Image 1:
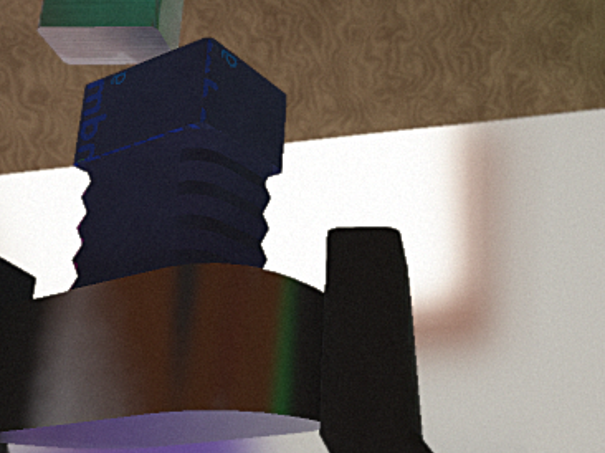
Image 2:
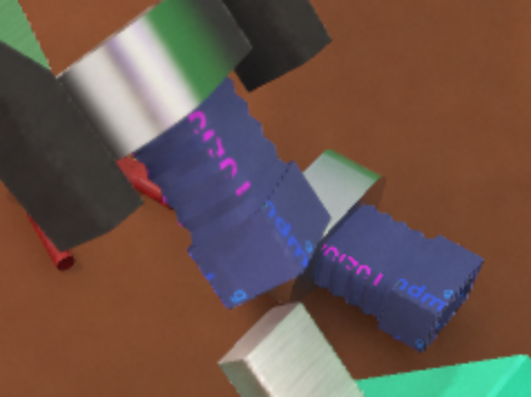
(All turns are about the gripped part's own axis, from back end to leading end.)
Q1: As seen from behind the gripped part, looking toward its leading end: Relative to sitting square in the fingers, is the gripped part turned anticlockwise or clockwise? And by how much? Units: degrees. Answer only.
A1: 26° anticlockwise
